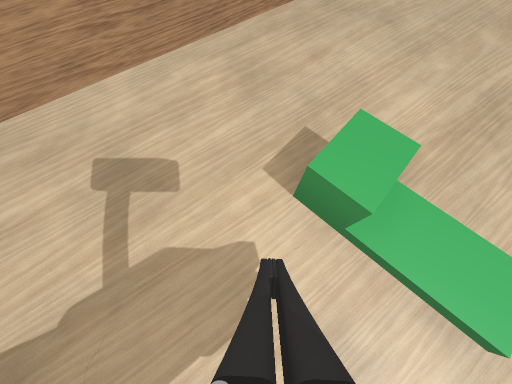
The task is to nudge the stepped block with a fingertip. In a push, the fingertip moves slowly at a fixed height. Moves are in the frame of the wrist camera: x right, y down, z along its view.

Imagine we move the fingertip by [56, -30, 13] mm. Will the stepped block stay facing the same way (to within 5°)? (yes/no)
yes

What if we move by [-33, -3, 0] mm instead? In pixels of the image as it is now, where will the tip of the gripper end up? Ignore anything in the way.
[213, 263]

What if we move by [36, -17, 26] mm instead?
[319, 230]
